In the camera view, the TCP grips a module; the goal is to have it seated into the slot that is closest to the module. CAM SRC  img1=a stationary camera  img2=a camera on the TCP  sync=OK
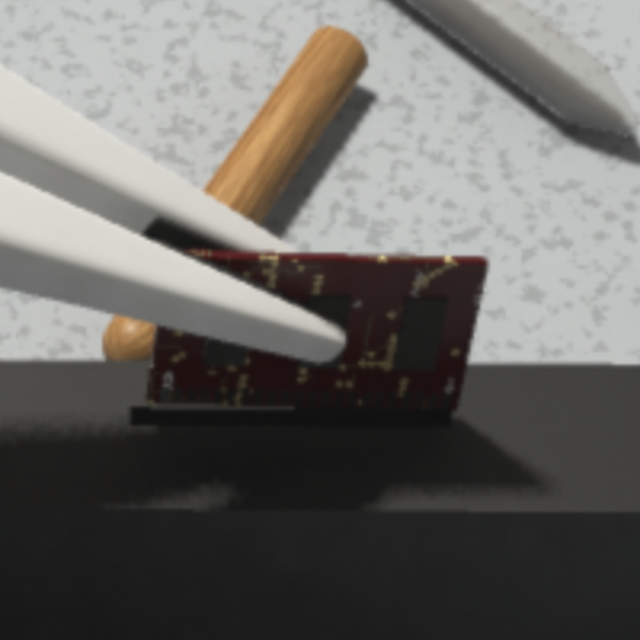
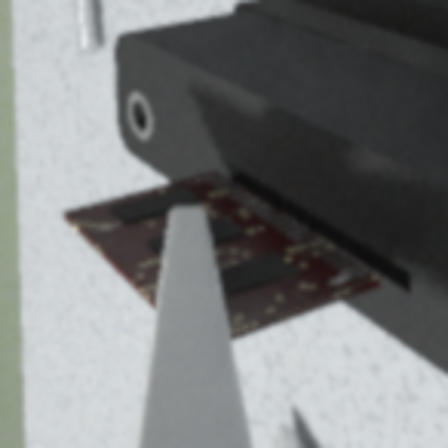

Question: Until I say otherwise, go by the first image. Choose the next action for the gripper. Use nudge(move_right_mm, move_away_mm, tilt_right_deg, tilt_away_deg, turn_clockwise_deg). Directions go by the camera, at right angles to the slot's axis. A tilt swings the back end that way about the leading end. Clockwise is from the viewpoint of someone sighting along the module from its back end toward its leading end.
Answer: nudge(-1.3, -0.1, -2, -1, 1)
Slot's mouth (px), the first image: [291, 417]
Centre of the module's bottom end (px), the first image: [301, 404]
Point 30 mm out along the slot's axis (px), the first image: [308, 280]
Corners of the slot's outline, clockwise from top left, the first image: [129, 407], [452, 409], [454, 427], [130, 425]
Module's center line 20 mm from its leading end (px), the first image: [317, 312]
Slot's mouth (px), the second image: [308, 220]
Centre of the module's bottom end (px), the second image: [289, 221]
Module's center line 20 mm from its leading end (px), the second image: [187, 253]
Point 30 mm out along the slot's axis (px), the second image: [155, 270]
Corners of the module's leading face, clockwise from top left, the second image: [218, 170], [379, 276], [379, 286], [218, 178]
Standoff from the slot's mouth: 3.1 mm
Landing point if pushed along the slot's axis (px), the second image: [303, 217]
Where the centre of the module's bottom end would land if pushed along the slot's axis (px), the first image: [300, 417]
